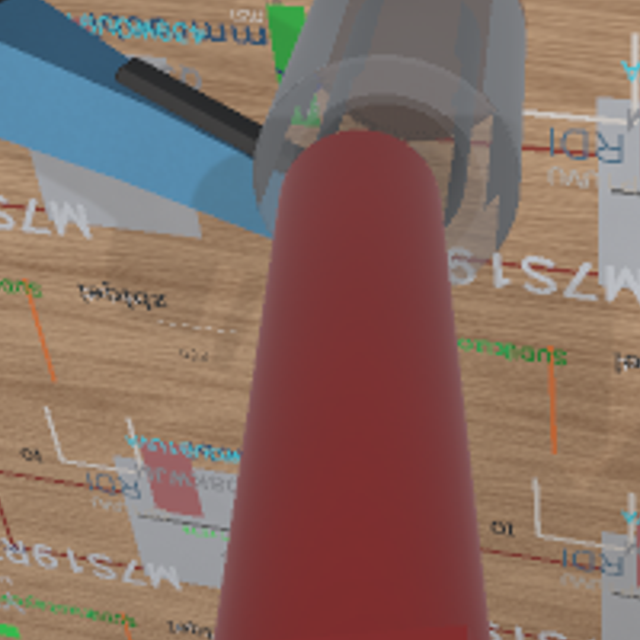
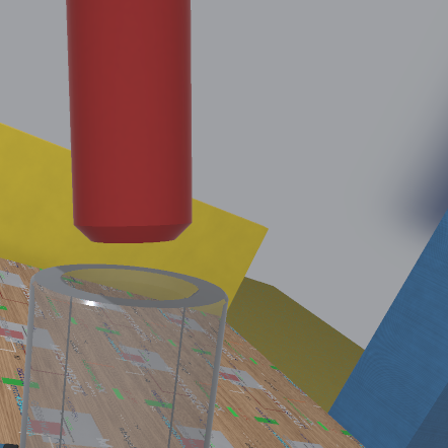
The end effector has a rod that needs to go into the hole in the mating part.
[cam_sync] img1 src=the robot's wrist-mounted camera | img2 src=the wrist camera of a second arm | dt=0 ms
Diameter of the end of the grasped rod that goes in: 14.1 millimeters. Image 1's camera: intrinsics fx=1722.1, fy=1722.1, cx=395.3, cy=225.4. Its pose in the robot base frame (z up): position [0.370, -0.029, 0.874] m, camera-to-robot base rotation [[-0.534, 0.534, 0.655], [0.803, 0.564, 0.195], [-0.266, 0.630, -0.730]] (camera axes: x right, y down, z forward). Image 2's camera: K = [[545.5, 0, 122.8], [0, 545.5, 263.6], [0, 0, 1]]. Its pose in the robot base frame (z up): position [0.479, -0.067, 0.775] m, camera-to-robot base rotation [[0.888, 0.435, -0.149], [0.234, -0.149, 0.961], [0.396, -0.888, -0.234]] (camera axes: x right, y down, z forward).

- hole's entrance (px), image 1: (385, 183)
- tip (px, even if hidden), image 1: (360, 199)
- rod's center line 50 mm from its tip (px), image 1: (355, 477)
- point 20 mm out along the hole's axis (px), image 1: (364, 284)
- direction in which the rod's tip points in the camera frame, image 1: [-0.01, -0.35, 0.94]
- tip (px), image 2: (133, 239)
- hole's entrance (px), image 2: (129, 282)
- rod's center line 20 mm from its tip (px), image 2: (129, 66)
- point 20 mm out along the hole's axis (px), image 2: (145, 118)
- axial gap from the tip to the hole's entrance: 5.7 mm
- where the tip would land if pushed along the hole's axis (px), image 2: (128, 285)
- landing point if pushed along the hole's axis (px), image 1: (366, 173)
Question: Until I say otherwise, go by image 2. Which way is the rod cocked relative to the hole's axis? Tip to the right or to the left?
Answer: right
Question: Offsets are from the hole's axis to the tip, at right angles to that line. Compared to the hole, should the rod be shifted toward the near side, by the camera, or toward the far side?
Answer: Toward the far side, 2.0 mm.
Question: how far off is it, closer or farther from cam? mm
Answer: closer, 2.0 mm
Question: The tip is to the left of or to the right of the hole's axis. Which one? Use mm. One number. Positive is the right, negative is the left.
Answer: -0.1
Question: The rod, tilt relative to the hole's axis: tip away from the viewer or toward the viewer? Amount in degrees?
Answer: toward, 3°
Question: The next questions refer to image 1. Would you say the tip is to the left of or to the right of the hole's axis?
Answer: left
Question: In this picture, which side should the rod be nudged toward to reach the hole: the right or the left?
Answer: It should be nudged toward the right.
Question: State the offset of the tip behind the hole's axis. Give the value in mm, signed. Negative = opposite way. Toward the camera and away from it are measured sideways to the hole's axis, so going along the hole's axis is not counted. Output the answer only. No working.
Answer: -0.5
